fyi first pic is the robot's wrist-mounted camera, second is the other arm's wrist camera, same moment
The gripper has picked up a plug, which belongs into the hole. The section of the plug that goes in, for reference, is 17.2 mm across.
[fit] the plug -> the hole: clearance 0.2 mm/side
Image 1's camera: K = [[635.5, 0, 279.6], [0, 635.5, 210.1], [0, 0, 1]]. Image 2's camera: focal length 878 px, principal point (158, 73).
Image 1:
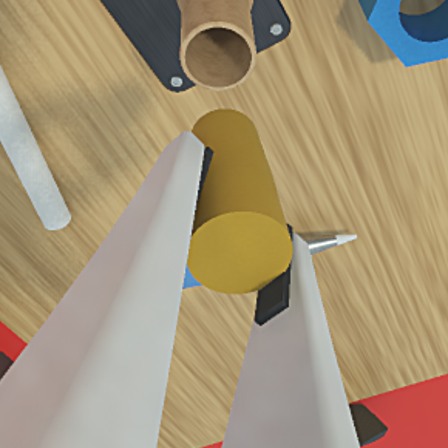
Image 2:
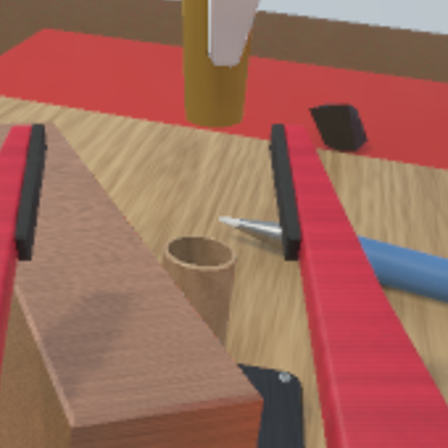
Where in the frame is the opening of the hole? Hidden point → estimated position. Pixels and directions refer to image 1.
(218, 58)
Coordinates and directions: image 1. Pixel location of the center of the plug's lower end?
(224, 139)
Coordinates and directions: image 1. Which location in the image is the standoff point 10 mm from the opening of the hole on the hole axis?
(219, 77)
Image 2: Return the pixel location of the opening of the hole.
(200, 251)
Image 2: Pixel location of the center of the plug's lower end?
(214, 117)
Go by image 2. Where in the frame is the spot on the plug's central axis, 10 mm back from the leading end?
(215, 80)
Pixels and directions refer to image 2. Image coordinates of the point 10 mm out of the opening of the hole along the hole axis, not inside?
(204, 217)
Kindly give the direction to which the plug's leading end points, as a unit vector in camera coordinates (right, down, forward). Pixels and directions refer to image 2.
[-0.01, 0.95, 0.30]
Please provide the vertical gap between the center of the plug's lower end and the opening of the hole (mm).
38
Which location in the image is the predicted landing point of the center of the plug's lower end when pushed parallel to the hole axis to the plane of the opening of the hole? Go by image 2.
(197, 251)
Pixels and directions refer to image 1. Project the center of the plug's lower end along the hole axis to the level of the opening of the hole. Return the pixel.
(219, 55)
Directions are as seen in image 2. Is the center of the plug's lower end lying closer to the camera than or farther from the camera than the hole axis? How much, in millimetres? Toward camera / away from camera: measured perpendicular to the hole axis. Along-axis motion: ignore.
1 mm closer
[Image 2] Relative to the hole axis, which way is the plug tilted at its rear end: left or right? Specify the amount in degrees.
5° left
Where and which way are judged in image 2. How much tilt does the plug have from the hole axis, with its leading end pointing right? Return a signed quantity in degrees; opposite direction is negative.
5
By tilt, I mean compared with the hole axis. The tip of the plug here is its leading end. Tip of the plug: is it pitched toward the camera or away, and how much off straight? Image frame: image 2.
Away, 4°
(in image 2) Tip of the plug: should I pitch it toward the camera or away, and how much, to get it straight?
Toward, 4°
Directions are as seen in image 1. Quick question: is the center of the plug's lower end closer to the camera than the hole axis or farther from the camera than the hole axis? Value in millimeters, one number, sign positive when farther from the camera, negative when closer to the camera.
-1
